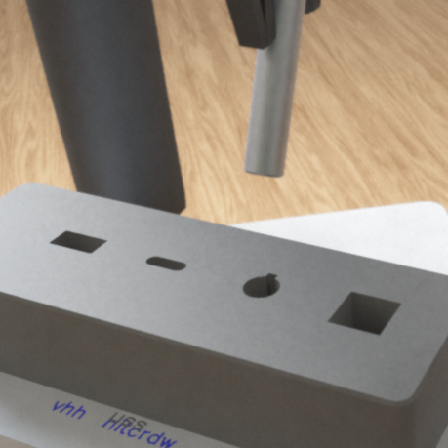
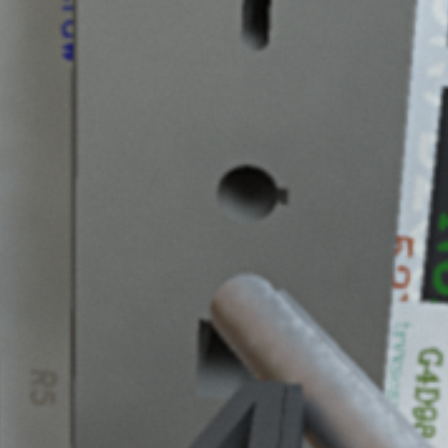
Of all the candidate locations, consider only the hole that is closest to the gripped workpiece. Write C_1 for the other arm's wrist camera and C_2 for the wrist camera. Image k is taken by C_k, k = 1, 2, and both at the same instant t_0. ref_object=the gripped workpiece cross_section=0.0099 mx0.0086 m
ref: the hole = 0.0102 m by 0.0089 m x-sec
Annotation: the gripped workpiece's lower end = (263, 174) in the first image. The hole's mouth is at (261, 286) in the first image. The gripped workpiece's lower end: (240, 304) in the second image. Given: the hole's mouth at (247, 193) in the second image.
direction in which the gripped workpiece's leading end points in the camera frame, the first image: [-0.15, 0.96, 0.22]
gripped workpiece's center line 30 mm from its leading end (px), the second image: (341, 420)
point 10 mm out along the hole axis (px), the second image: (241, 221)
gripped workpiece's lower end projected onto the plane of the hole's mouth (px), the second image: (258, 214)
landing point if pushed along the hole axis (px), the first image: (276, 286)

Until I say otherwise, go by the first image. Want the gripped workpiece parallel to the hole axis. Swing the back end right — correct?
no

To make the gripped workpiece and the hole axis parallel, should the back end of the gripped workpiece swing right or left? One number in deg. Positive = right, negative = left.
-14
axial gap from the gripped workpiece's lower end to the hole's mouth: 29 mm
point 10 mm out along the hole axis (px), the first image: (256, 250)
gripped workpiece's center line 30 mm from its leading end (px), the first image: (281, 28)

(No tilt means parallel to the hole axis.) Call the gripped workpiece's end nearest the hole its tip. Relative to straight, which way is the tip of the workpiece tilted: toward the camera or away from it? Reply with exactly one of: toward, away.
toward

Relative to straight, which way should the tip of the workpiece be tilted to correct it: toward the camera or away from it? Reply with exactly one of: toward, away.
away
